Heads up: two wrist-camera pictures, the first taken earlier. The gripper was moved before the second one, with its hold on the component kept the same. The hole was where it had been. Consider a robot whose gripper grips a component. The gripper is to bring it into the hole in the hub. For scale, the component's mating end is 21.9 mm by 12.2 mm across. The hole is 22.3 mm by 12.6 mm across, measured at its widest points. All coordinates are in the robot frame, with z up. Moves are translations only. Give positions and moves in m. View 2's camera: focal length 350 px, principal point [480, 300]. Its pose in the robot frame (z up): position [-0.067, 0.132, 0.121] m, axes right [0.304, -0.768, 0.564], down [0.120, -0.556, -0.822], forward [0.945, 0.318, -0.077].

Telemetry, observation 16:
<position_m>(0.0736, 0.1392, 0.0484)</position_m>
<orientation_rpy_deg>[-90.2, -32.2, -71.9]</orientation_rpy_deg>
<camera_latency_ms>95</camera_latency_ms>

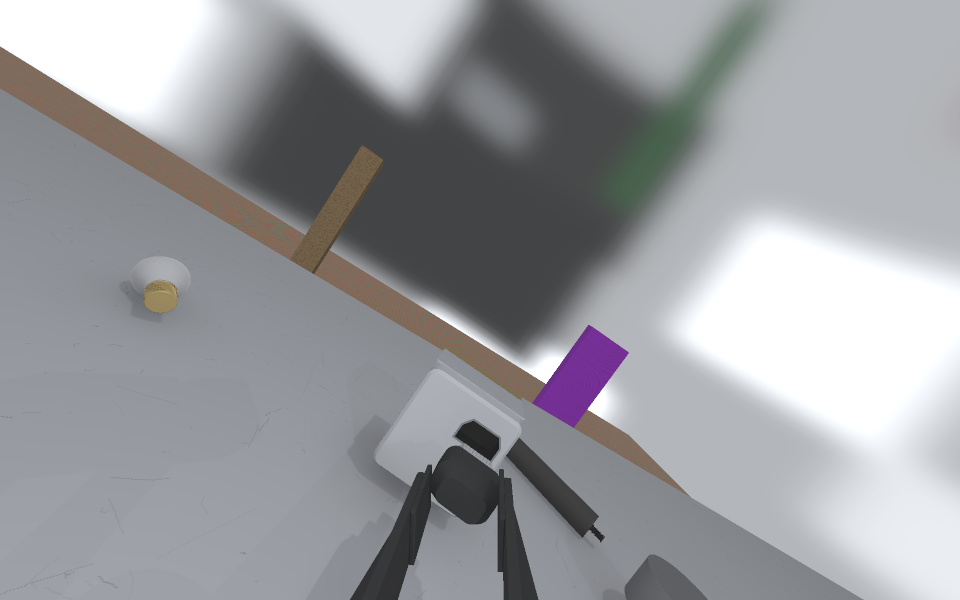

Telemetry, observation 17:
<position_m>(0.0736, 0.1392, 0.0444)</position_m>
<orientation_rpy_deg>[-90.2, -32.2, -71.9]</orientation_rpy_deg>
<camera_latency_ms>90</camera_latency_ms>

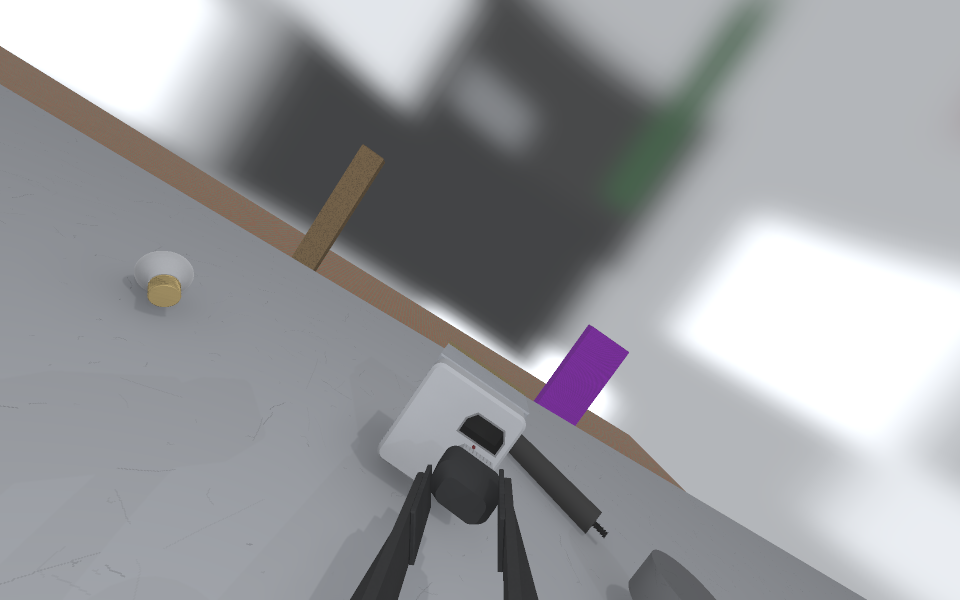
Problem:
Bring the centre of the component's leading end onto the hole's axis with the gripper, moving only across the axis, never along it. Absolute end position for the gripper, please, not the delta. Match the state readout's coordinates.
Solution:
(0.0738, 0.1387, 0.0522)
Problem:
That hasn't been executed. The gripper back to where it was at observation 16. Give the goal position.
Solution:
(0.0736, 0.1392, 0.0484)
